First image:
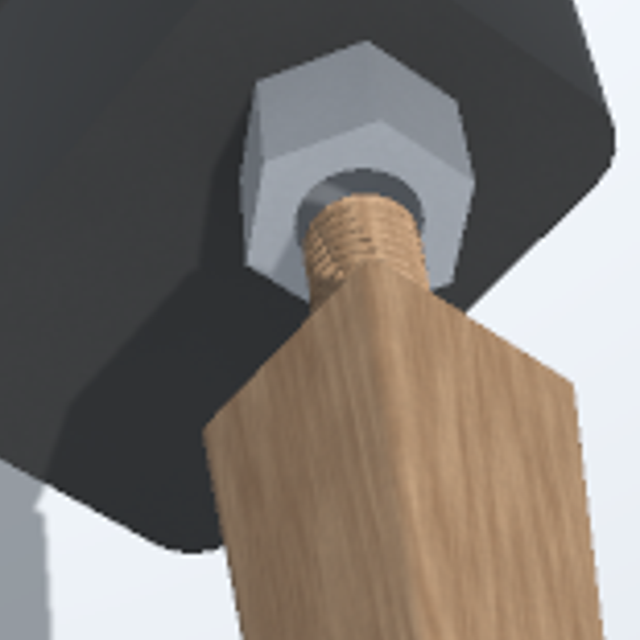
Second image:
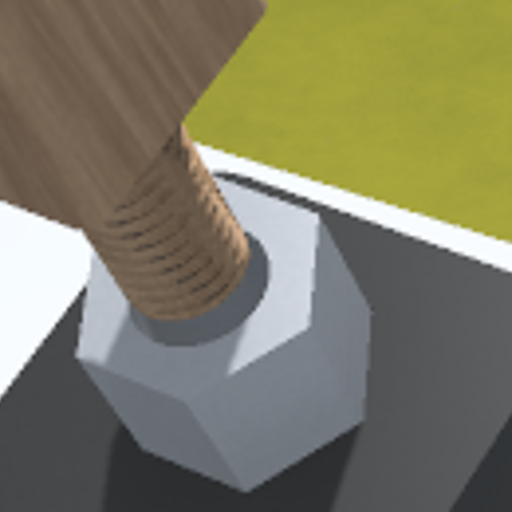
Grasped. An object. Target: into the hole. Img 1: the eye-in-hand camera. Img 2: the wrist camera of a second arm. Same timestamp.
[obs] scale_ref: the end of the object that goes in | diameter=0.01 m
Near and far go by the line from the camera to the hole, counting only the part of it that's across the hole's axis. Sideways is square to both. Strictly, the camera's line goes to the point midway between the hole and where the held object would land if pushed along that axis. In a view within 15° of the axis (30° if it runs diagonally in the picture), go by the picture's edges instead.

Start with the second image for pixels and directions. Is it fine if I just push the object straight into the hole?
Yes. It's lined up and straight, so push it straight in.
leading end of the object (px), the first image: (361, 240)
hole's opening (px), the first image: (359, 223)
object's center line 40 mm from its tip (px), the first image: (410, 557)
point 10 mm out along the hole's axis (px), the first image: (369, 291)
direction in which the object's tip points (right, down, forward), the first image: [-0.03, -0.61, 0.80]
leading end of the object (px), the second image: (187, 268)
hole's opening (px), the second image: (199, 285)
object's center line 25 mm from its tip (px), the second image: (56, 57)
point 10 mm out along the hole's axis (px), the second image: (150, 207)
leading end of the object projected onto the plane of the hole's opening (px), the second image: (199, 286)
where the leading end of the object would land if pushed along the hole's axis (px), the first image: (359, 225)
